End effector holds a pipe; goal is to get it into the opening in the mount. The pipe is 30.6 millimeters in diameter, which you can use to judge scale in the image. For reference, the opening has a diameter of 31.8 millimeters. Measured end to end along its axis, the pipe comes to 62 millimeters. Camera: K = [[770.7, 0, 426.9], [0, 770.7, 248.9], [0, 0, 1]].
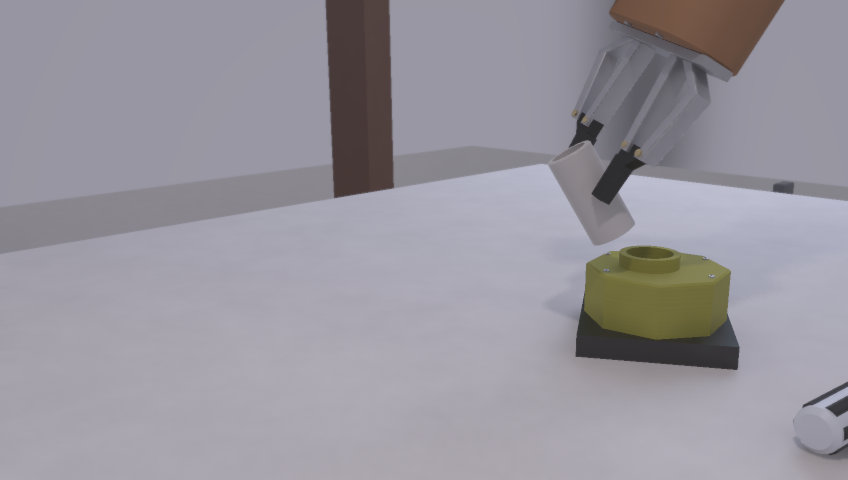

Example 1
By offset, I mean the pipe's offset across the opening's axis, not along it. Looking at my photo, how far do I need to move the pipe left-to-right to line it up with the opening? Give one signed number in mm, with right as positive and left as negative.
+24 mm
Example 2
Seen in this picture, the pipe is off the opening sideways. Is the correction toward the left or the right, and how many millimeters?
Toward the right, 24 mm
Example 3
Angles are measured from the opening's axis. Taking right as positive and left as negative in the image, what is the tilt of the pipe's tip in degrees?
30°
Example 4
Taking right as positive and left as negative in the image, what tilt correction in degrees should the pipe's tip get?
-30°
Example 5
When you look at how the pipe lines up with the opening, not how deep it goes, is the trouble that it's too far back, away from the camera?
No
